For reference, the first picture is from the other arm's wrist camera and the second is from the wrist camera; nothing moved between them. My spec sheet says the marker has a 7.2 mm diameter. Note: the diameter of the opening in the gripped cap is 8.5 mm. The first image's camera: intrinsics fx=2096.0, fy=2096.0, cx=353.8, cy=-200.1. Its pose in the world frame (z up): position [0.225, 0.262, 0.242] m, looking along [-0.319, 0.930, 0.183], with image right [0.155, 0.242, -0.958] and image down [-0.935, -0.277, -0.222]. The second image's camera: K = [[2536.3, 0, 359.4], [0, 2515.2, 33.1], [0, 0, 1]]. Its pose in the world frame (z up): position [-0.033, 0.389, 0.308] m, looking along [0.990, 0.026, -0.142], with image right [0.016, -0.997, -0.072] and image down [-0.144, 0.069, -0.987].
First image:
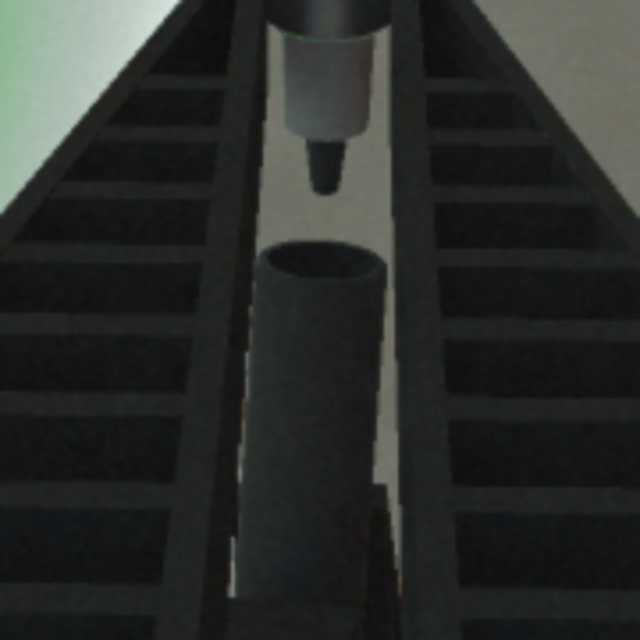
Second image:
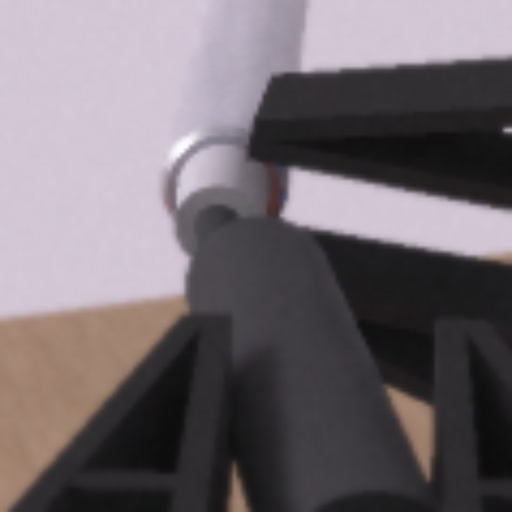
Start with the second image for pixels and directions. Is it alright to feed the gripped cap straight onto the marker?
Not yet. Swing the gripped cap's rear end 10° to the left and 2° away from the viewer, pivoting on its leading end. Move the gripped cap 3 mm to the left. Then push it straight on.
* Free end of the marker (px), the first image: (325, 189)
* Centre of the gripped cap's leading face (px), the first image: (321, 260)
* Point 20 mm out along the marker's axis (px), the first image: (320, 412)
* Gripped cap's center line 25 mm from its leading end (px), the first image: (301, 567)
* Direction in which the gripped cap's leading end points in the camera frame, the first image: [0.07, -0.99, -0.12]
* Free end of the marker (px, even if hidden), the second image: (213, 254)
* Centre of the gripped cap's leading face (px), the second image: (257, 282)
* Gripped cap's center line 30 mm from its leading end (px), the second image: (323, 461)
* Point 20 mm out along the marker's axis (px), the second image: (194, 365)
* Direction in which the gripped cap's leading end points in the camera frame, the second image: [-0.17, -0.26, 0.95]
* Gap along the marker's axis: 4 mm
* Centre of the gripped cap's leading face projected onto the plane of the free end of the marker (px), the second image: (259, 260)
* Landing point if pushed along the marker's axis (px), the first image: (323, 209)

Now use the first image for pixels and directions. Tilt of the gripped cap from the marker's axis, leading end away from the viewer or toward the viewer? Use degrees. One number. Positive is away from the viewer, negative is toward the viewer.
+10

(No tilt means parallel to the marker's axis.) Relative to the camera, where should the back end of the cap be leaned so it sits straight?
Away from the camera
